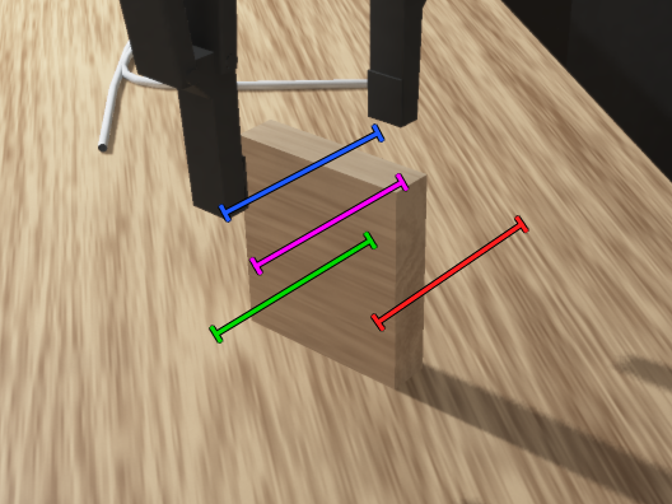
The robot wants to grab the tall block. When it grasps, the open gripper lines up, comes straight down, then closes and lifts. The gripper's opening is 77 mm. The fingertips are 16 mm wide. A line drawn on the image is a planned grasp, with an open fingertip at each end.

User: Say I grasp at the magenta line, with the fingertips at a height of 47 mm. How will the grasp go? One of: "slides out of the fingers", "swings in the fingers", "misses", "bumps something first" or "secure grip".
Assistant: secure grip
